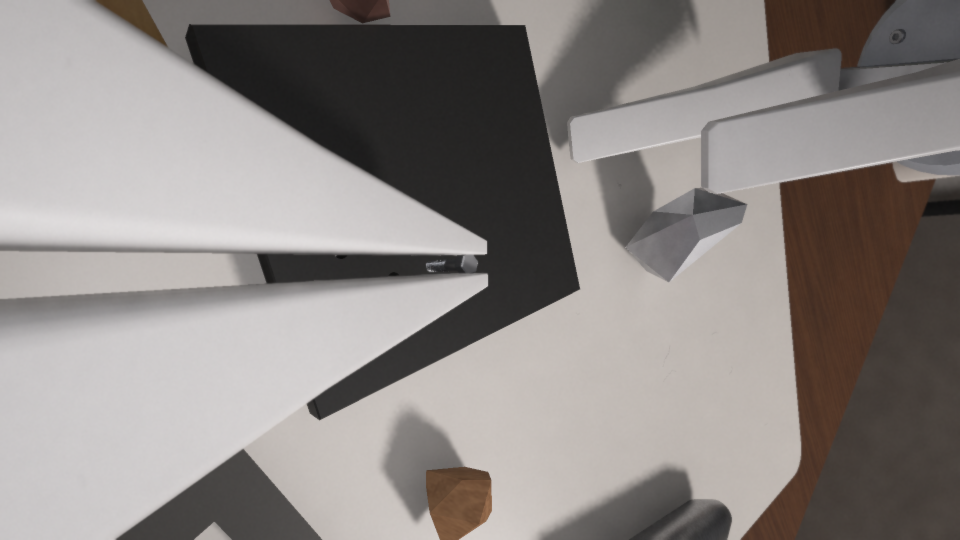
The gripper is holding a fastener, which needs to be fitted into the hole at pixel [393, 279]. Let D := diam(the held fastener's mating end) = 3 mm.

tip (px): (430, 266)
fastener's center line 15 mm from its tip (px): (465, 264)
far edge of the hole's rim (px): (400, 279)
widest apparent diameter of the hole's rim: 14 px
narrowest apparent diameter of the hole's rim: 13 px
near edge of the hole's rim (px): (387, 279)
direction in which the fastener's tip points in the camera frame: [-0.65, 0.03, 0.76]
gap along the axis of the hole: 6.7 mm
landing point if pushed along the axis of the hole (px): (417, 266)
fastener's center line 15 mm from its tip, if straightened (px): (463, 266)
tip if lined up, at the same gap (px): (406, 279)

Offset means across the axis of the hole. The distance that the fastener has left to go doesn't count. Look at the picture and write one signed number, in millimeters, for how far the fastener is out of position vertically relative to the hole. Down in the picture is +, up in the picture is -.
-3.4 mm

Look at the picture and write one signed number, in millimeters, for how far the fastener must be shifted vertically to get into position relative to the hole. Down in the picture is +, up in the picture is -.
+3.4 mm

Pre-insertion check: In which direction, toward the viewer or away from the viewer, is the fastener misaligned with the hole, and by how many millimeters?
Away from the viewer, 6.9 mm

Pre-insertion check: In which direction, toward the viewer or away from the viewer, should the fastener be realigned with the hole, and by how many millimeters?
Toward the viewer, 6.9 mm
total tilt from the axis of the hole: 3°
